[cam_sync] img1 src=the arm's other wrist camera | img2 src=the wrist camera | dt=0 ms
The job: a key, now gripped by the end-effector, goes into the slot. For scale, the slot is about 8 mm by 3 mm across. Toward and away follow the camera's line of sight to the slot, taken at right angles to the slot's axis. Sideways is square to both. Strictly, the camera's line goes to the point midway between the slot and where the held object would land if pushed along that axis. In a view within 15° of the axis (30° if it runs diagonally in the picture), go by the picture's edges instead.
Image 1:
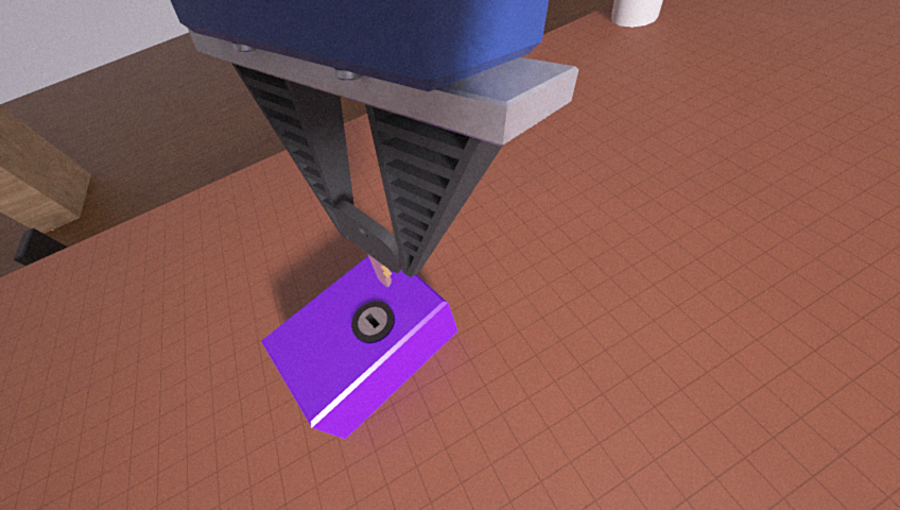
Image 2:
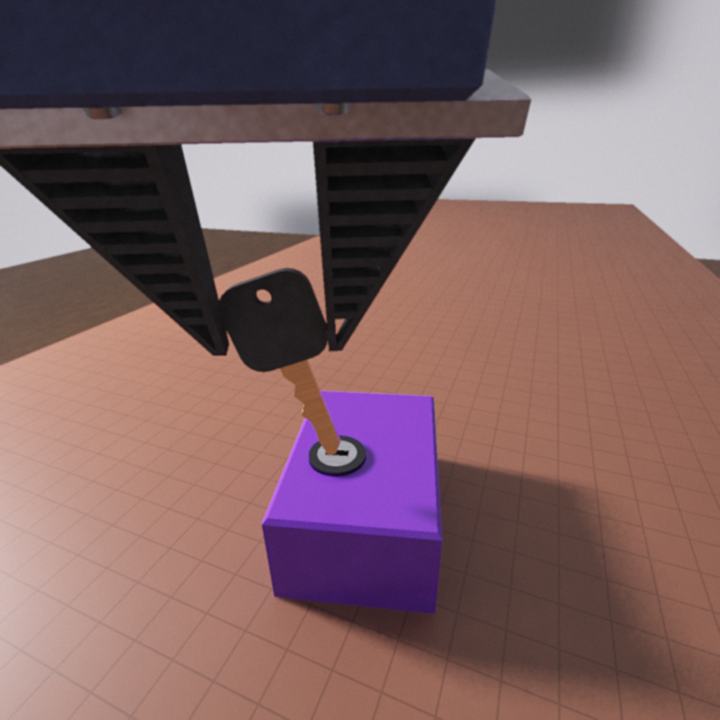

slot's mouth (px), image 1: (372, 320)
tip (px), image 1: (387, 283)
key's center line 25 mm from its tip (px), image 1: (379, 261)
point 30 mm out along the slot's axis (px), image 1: (344, 287)
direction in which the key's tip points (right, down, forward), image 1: [-0.03, 0.38, 0.92]
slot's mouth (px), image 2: (337, 452)
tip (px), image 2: (331, 452)
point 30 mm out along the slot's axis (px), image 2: (332, 375)
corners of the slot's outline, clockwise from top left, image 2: (326, 449), (349, 450), (348, 456), (324, 454)
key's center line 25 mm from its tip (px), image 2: (301, 381)
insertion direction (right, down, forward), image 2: [0.02, 0.89, 0.45]
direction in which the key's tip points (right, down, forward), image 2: [0.31, 0.86, 0.41]
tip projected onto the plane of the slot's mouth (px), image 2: (333, 483)
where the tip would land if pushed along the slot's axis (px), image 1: (395, 297)

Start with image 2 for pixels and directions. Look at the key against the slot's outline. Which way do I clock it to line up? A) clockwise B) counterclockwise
A

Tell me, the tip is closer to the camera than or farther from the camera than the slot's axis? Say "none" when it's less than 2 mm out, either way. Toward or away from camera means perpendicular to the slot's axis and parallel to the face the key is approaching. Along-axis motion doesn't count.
closer

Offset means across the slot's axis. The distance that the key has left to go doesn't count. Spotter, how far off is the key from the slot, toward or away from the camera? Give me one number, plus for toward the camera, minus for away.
+15 mm

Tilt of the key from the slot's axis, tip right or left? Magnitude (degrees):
17° right

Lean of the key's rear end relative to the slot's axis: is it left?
yes

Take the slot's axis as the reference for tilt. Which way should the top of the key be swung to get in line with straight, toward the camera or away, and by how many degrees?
Toward the camera, 3°

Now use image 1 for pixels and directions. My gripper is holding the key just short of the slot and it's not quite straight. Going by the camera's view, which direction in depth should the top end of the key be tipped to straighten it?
Away from the camera

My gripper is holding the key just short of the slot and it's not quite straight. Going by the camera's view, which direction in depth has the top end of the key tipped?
Toward the camera

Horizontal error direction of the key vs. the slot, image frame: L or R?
R
